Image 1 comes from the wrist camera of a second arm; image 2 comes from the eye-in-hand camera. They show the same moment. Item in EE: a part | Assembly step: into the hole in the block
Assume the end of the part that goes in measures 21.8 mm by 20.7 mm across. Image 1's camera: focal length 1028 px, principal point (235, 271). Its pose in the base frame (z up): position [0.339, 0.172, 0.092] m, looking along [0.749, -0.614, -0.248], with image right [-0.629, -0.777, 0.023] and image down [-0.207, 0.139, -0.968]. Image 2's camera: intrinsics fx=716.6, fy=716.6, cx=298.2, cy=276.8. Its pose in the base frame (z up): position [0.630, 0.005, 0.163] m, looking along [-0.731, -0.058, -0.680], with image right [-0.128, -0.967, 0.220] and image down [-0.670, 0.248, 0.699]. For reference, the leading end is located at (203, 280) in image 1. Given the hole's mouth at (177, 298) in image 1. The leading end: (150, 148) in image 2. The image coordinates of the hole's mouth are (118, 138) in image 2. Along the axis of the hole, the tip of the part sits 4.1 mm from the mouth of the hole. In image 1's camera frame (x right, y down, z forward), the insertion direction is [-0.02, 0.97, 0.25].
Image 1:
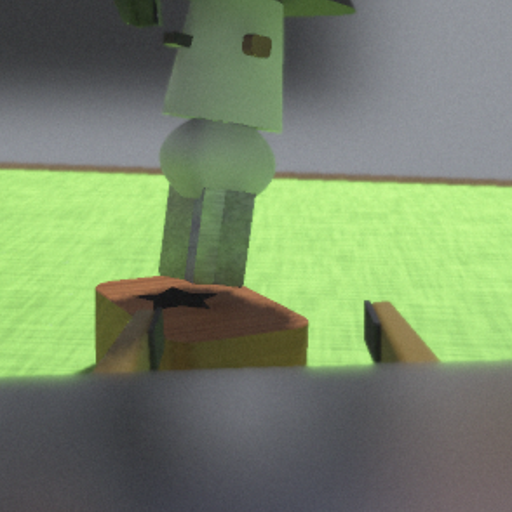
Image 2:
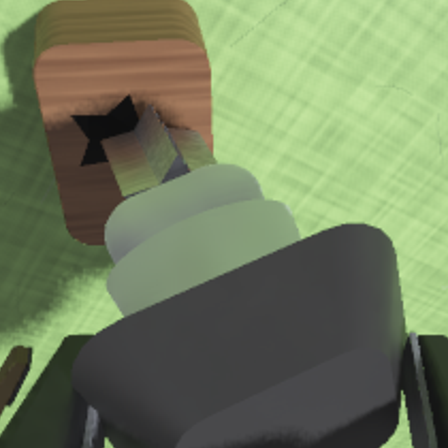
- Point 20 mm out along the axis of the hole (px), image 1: (178, 220)
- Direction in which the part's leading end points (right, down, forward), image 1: [-0.13, 0.99, 0.09]
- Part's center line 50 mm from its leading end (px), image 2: (218, 284)
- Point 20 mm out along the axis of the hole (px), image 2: (123, 192)
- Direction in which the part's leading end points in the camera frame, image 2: [-0.39, -0.61, 0.69]
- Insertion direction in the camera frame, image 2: [-0.22, -0.70, 0.68]
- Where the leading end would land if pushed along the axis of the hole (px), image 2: (148, 138)
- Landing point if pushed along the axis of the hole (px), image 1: (203, 296)
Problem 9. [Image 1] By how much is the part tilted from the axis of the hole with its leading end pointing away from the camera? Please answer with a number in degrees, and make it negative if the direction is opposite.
-9
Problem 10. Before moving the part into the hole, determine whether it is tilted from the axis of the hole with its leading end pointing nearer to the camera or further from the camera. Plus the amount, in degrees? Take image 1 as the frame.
Nearer, 9°
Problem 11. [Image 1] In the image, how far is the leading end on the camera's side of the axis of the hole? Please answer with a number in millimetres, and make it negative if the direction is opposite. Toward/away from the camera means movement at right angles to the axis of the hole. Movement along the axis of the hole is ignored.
-2
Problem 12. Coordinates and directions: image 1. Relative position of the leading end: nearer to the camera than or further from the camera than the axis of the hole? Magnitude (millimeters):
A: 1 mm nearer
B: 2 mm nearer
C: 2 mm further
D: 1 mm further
C
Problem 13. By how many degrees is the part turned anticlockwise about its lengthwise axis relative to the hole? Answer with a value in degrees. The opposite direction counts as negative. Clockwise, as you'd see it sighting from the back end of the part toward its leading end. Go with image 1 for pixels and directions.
14
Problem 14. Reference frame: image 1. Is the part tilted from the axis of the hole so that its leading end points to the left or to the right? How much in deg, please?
Left, 7°
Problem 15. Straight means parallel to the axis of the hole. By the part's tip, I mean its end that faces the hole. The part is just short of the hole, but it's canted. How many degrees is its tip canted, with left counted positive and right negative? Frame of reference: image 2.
+10°
